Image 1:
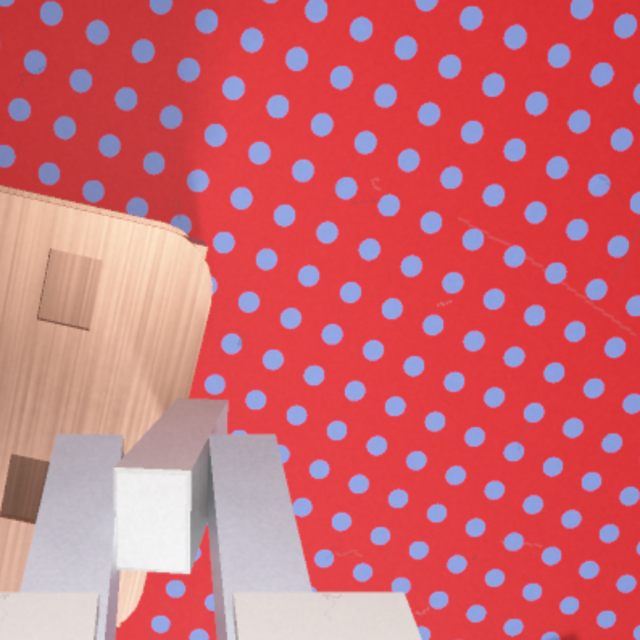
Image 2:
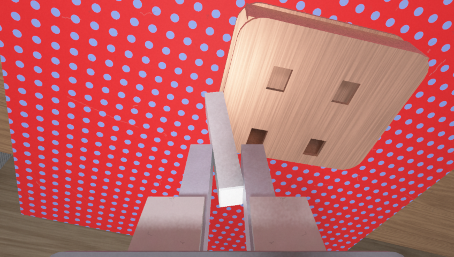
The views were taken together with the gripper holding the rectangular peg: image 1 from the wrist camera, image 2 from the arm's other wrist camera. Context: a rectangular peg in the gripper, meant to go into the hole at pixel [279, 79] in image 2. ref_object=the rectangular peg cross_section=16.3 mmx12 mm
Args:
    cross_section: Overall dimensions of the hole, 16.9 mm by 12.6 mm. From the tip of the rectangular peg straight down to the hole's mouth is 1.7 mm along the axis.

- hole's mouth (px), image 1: [30, 490]
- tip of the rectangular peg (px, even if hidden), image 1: [202, 432]
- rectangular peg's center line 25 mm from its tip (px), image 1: [189, 454]
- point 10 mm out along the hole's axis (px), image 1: [23, 506]
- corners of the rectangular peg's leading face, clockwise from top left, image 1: [180, 400], [225, 402], [224, 464], [180, 462]
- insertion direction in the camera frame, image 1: [0.00, -0.24, 0.97]
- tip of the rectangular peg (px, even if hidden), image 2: [213, 101]
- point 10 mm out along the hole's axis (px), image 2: [281, 87]
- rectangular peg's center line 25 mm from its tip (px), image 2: [218, 127]
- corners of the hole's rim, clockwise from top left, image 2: [273, 65], [293, 69], [283, 92], [265, 88]
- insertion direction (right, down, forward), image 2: [0.00, -0.63, 0.78]
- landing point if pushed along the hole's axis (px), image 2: [214, 99]
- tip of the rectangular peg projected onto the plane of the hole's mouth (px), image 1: [202, 430]
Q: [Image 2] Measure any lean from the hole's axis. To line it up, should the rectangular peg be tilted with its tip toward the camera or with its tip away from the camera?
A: Tilt it 7.0° with its tip away from the camera.
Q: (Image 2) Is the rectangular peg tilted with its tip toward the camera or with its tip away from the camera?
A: It's tilted 7.0° with its tip toward the camera.
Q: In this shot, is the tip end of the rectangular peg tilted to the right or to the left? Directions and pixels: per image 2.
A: It's tilted to the left.
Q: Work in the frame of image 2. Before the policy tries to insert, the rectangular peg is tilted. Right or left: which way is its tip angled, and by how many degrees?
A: Left, 7.8 degrees
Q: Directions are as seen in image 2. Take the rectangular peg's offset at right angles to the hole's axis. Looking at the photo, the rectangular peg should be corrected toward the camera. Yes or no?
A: Yes
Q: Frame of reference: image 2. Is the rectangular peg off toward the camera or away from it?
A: away
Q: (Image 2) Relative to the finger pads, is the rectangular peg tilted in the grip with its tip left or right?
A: left
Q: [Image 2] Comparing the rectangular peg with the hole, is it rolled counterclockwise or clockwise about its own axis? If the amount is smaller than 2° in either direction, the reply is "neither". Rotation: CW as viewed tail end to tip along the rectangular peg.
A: counterclockwise
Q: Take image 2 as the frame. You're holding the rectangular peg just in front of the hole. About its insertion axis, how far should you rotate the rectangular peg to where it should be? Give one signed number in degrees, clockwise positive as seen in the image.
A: +12.6°
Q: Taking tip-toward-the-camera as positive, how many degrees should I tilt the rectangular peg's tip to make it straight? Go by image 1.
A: 4.4 degrees
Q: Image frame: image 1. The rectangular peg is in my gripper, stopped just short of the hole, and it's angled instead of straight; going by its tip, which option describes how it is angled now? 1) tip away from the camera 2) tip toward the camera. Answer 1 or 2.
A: 1
